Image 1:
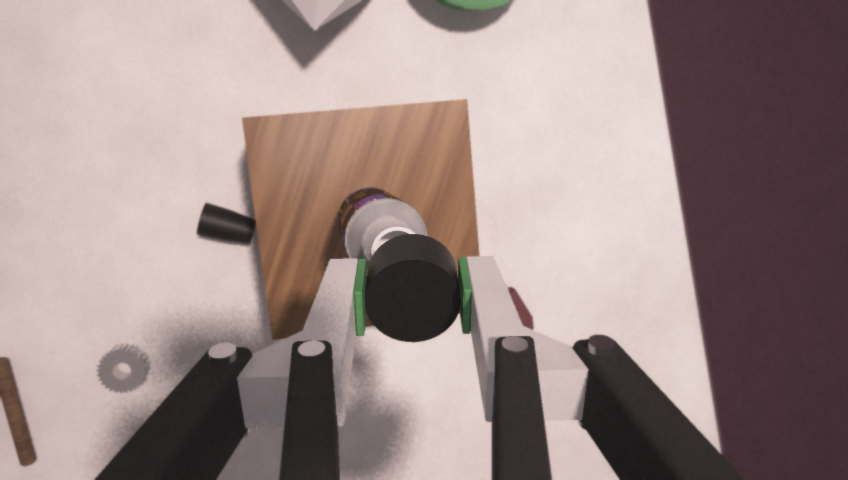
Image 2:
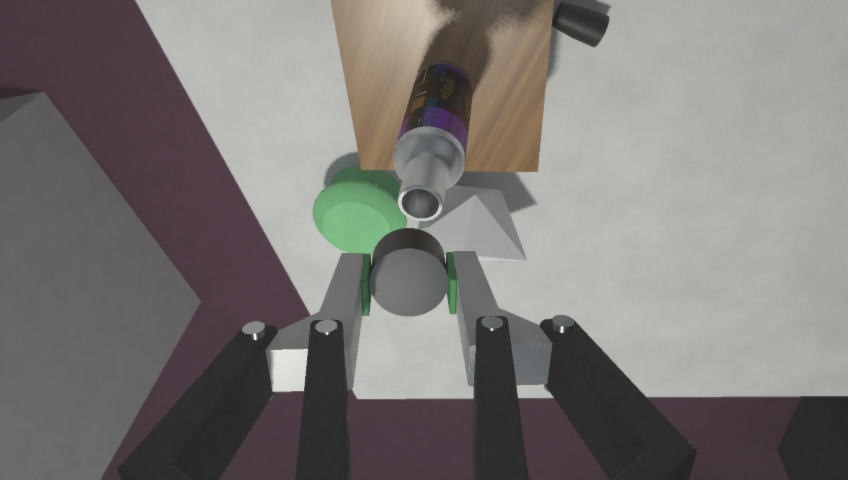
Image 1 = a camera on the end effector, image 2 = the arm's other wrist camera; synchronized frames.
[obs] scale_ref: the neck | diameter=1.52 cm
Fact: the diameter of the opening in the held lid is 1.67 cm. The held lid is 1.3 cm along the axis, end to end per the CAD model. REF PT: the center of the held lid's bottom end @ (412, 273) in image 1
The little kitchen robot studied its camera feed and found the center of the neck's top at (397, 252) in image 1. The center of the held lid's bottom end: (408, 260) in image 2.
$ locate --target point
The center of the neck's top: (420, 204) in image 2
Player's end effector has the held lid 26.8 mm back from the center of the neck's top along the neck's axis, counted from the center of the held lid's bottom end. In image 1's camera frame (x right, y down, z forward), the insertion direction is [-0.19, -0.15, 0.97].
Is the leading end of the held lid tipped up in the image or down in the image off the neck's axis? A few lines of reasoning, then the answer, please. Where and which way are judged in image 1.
Leading end at (412, 273)
10 mm back along its center line: (412, 294)
If it were straight, that would be at (419, 282)
The difference has a component of 12.9 px down in the image
At about 4.37 px/mm, that's 12.9 / 4.37 = 3.0 mm
Its back end leans asin(3.0 / 10) = 17° that way, so its leading end points up in the image
Answer: Up

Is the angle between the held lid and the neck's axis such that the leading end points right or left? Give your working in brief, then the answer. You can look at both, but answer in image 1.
Leading end at (412, 273)
10 mm back along its center line: (412, 294)
If it were straight, that would be at (419, 282)
The difference has a component of 6.4 px left
At about 4.41 px/mm, that's 6.4 / 4.41 = 1.5 mm
Its back end leans asin(1.5 / 10) = 9° that way, so its leading end points right
Answer: Right

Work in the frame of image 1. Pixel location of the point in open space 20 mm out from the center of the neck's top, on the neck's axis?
(408, 265)

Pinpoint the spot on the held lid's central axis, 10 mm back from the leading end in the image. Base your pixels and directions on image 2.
(408, 277)

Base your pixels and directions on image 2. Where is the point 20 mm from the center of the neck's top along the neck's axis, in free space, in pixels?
(411, 245)

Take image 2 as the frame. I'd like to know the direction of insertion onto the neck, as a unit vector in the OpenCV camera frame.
[0.12, -0.68, 0.73]

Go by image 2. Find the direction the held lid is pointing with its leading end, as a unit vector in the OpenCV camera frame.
[-0.03, -0.44, 0.90]

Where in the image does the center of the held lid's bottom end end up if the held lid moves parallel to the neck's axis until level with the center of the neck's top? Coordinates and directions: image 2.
(420, 202)

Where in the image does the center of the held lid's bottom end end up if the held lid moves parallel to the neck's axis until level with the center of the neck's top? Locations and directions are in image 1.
(397, 254)

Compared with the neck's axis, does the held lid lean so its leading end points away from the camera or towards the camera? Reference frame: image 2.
Away

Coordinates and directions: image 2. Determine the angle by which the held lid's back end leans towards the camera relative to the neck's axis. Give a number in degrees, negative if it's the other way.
18
